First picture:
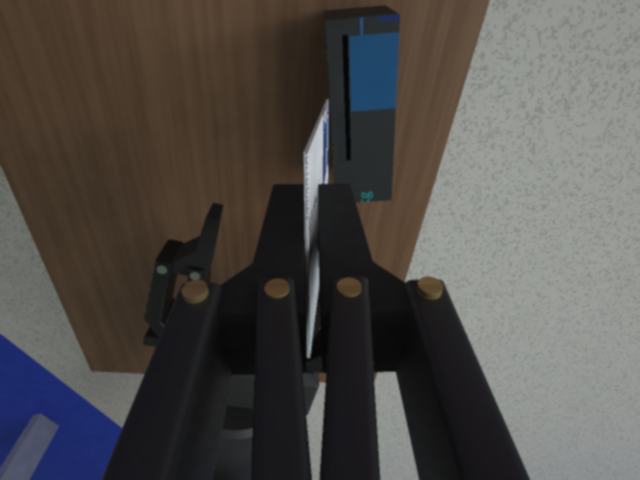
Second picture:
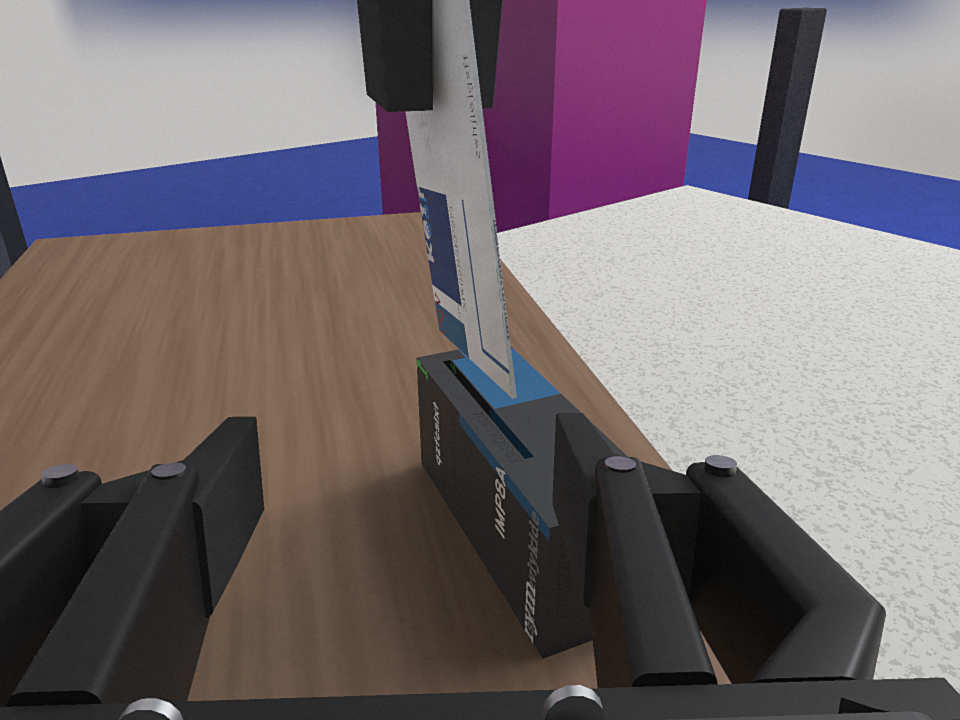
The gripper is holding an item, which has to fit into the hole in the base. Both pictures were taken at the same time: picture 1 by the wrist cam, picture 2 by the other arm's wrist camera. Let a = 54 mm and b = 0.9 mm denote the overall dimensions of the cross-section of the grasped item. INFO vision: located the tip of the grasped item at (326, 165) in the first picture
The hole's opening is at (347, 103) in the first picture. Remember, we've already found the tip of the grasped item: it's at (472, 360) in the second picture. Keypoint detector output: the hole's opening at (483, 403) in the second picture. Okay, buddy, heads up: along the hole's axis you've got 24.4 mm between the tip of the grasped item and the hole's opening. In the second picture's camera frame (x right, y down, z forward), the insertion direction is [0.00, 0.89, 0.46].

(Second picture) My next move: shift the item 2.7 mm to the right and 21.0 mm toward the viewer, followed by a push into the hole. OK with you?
Not yet. That move goes the wrong way. Swing the item's rear end 7 deg to the right and 8 deg toward the viewer, pivoting on its leading end. Roll it 4 deg anticlockwise, as seen from its rear end. Shift the item 2.7 mm to the right and 21.0 mm away from the viewer. Then guide it straight in.
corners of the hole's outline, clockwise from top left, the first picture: (341, 34), (348, 34), (351, 160), (346, 160)
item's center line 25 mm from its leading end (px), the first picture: (323, 184)
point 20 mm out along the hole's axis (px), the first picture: (350, 118)
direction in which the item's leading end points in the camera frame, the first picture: [0.07, -0.45, 0.89]
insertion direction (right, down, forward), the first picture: [-0.01, -0.59, 0.81]
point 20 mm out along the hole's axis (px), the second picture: (483, 337)
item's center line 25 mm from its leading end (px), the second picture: (457, 254)
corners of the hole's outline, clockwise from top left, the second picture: (442, 361), (450, 359), (534, 456), (524, 459)
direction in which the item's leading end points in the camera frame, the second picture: [0.13, 0.93, 0.34]
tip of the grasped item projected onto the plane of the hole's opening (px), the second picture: (473, 447)
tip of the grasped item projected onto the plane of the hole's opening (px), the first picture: (325, 143)
